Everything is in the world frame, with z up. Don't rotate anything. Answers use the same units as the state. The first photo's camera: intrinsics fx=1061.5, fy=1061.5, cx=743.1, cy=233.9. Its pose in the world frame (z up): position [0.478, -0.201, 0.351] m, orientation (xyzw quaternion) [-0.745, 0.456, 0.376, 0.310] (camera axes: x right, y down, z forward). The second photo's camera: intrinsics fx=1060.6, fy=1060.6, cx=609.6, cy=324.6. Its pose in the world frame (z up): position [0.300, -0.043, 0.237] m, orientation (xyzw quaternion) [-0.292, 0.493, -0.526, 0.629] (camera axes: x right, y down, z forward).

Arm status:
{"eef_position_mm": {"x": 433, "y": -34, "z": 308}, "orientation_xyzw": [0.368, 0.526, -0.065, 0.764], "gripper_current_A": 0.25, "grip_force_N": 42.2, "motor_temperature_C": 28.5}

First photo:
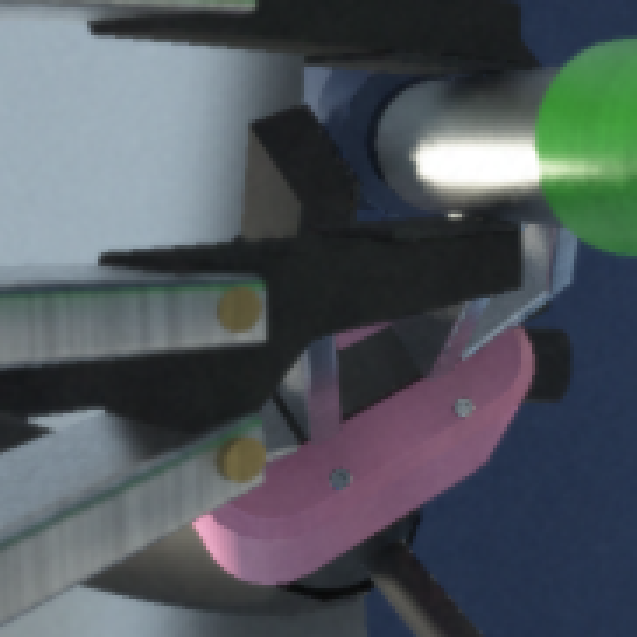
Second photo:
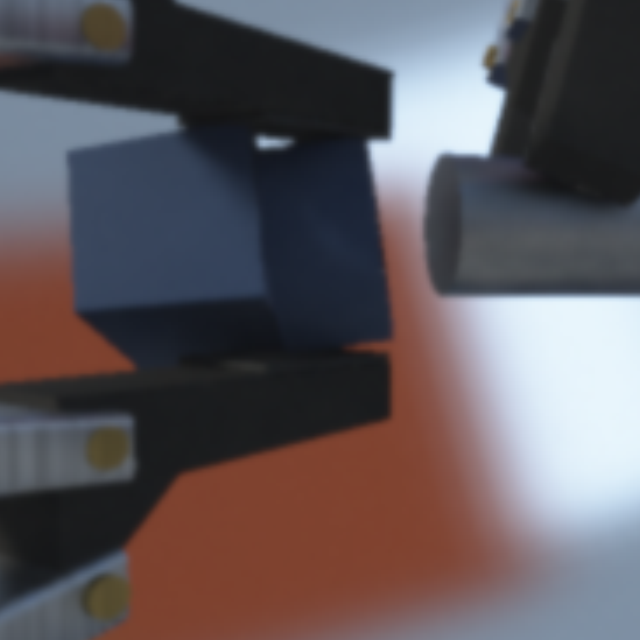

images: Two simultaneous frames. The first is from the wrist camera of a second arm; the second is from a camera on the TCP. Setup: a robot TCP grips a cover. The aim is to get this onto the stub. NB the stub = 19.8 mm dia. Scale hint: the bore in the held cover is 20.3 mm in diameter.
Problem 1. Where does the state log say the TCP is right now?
{"x": 433, "y": -34, "z": 308}
